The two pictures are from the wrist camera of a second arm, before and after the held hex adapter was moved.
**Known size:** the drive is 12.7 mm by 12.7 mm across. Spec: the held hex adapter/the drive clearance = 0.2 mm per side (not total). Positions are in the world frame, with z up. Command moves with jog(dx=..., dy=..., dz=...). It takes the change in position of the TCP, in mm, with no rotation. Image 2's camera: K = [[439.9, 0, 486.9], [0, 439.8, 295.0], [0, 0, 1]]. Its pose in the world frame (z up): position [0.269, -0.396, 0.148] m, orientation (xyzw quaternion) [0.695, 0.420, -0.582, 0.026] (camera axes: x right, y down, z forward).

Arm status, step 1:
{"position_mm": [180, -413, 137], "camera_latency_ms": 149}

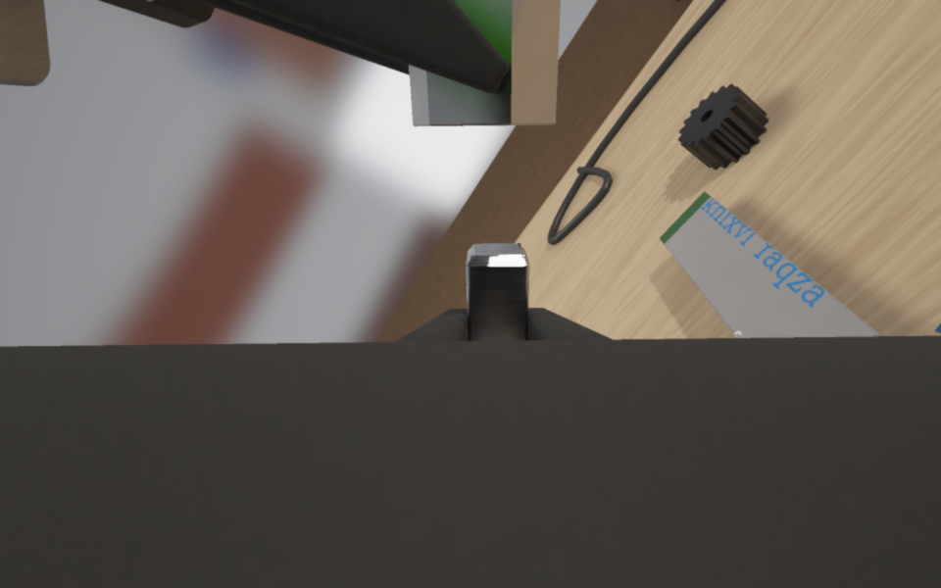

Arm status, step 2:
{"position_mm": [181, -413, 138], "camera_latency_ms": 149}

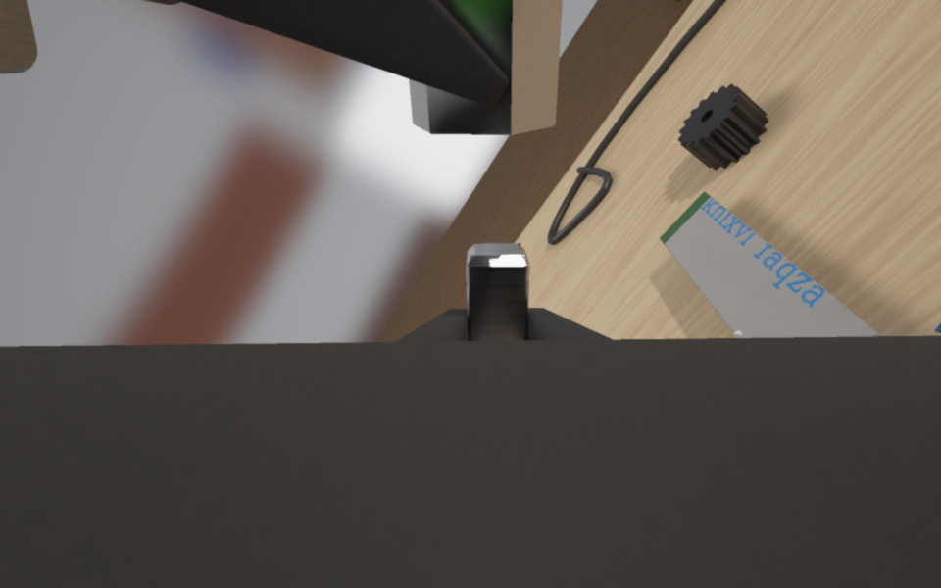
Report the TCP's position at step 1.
[180, -413, 137]

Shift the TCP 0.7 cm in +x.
jog(dx=7, dy=0, dz=0)
